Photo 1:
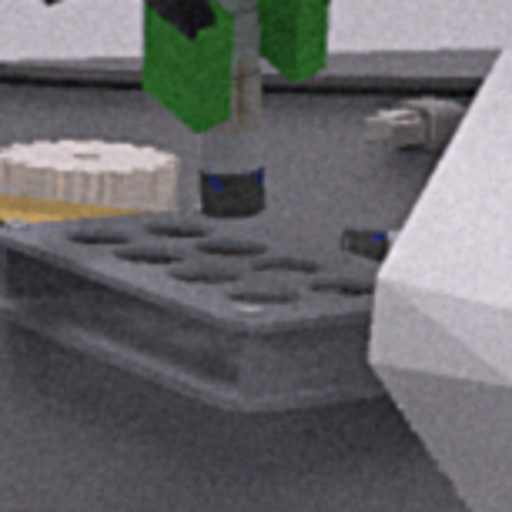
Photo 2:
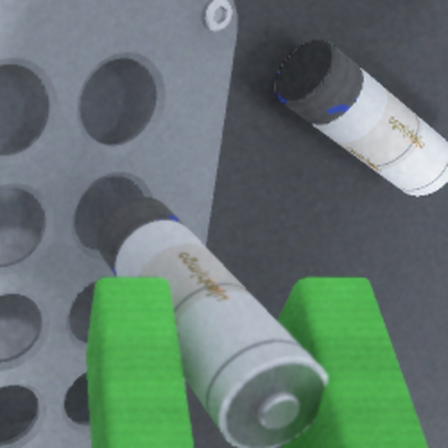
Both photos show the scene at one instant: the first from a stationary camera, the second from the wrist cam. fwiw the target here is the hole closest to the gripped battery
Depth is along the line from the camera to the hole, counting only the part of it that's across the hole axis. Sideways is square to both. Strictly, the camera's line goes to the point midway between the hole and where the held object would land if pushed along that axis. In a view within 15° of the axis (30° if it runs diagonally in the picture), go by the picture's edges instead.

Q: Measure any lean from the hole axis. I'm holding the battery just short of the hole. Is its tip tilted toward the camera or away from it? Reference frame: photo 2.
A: Away from the camera.
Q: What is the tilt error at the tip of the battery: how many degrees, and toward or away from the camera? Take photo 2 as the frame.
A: 5° away from the camera
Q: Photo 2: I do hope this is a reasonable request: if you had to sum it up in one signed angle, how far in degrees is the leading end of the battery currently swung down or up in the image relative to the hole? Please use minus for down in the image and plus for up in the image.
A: +8°
